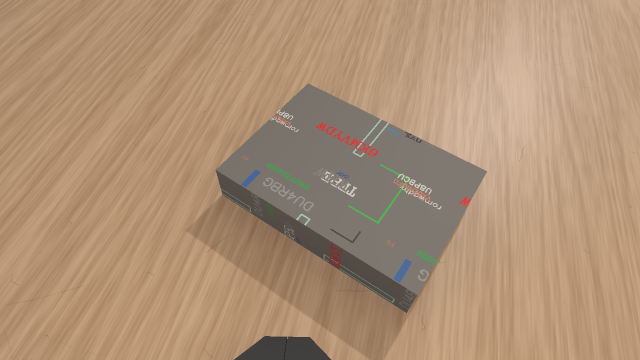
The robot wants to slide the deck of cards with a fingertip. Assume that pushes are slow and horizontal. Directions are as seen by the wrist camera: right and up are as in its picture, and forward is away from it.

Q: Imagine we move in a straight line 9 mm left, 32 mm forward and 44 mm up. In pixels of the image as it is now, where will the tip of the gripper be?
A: [270, 196]

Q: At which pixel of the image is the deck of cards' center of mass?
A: [351, 183]

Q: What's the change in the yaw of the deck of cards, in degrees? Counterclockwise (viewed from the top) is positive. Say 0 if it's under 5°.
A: -17

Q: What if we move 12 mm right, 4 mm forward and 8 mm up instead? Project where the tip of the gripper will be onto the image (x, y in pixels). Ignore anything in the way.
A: [324, 311]

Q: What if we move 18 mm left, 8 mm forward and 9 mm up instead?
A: [235, 306]
